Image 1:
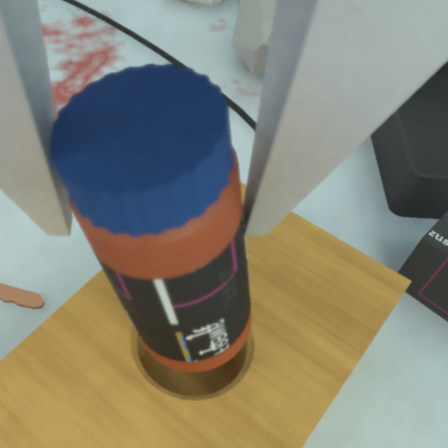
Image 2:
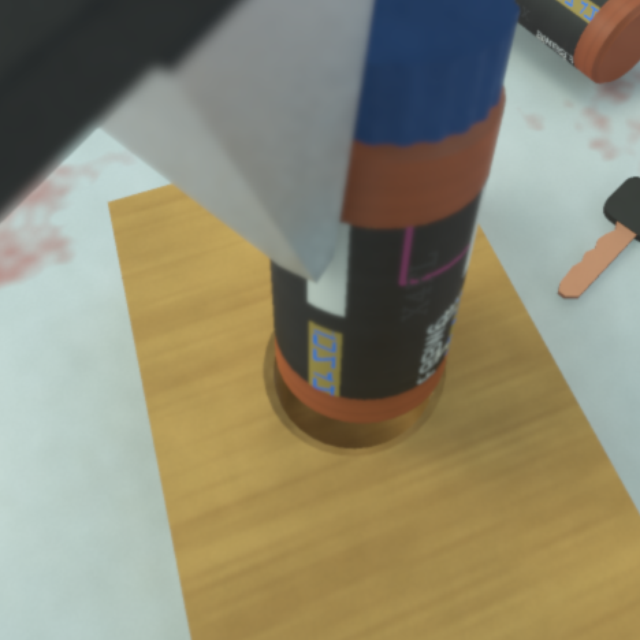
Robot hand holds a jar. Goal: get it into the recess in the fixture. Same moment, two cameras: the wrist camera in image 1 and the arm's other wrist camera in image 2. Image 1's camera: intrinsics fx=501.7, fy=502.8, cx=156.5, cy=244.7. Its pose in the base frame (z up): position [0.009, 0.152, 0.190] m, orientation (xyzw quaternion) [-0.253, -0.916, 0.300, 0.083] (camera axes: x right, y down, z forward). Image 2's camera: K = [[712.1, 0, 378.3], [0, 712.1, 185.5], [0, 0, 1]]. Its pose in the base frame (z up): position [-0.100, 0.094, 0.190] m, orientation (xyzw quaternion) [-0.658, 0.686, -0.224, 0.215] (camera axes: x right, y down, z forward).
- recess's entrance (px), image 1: [192, 339]
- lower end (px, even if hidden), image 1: [194, 319]
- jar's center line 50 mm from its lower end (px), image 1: [166, 225]
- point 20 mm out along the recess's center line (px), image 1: [195, 309]
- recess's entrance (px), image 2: [354, 362]
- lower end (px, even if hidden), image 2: [361, 349]
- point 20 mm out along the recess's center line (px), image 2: [352, 322]
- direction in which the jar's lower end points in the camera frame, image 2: [-0.07, 0.73, 0.68]
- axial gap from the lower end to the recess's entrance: 0.97 cm
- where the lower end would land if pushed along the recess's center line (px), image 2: [361, 367]
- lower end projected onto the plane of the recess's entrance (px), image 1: [193, 333]

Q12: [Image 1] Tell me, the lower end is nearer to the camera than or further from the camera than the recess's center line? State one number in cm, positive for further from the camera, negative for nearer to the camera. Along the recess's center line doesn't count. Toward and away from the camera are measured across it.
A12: 0.20

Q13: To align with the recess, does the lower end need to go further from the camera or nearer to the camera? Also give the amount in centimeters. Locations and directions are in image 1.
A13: nearer, 0.20 cm

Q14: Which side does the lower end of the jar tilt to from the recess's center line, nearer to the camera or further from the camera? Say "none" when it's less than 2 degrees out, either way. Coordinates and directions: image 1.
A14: further

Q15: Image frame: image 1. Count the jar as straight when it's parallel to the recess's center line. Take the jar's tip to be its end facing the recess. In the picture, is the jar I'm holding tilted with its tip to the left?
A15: No

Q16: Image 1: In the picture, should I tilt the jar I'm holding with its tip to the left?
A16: Yes
